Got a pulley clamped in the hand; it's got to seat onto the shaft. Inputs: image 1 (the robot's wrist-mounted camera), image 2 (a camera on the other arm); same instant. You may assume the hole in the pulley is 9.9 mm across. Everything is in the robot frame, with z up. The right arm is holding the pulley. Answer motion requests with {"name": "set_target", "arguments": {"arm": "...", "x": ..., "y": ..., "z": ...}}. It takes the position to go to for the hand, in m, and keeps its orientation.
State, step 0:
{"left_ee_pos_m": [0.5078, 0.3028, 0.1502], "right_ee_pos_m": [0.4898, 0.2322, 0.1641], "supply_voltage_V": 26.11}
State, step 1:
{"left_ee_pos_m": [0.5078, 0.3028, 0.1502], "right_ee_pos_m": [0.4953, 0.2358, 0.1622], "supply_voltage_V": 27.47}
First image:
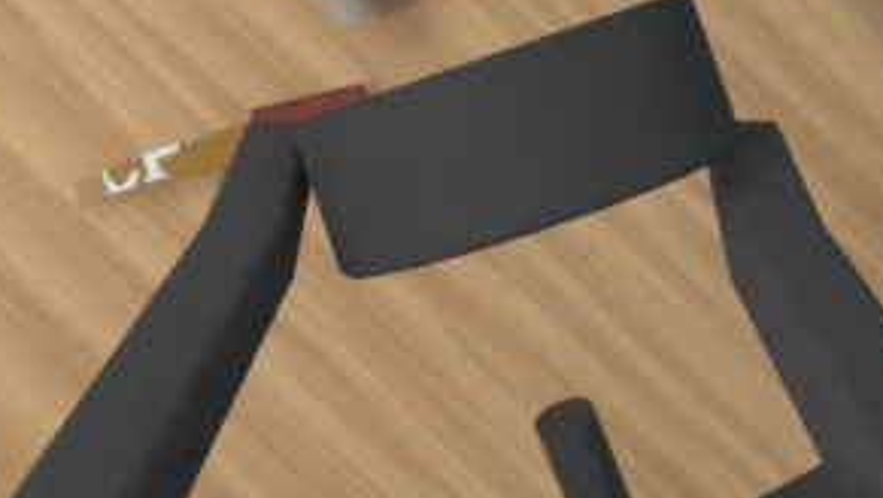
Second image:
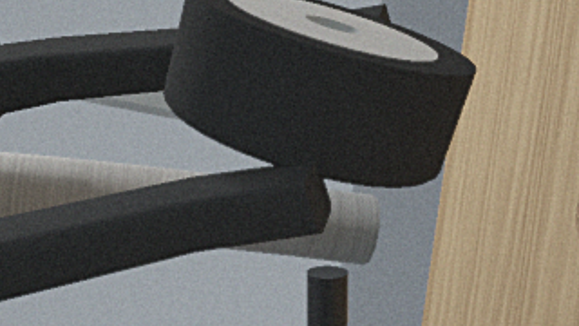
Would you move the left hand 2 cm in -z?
{"name": "set_target", "arguments": {"arm": "left", "x": 0.5078, "y": 0.3028, "z": 0.1302}}
